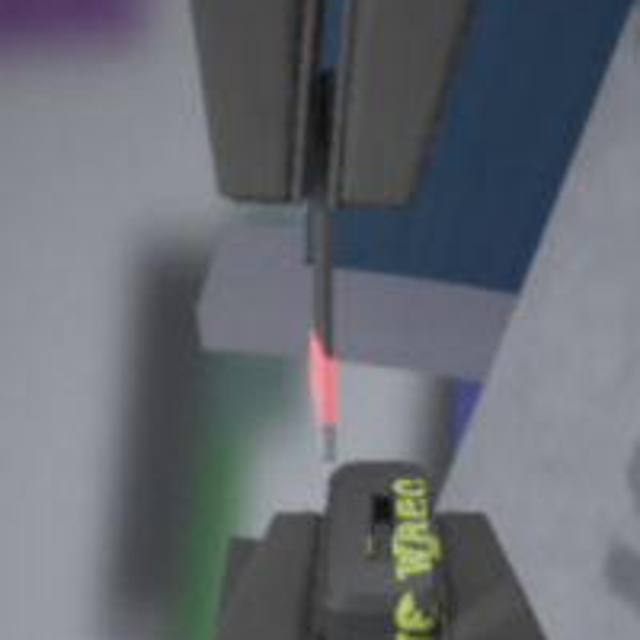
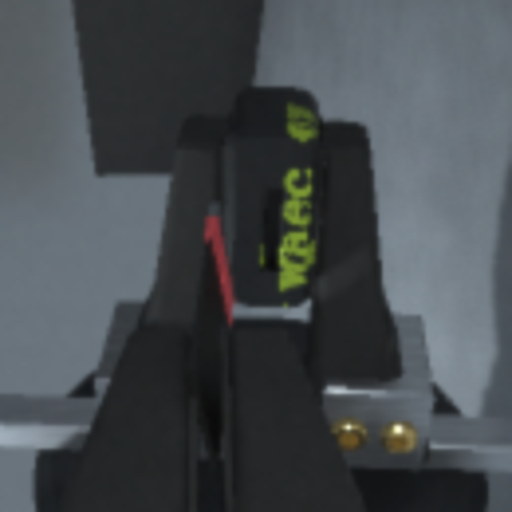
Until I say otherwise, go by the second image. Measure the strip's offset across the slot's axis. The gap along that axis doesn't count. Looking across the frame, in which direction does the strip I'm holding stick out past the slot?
To the left.
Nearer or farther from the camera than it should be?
nearer
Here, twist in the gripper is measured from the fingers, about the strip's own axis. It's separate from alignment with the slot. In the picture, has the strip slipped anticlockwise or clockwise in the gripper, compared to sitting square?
anticlockwise
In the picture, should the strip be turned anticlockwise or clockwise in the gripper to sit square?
clockwise
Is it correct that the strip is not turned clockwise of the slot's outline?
Yes
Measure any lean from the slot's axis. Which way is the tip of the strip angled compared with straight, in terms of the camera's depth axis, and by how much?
Away from the camera, 3°
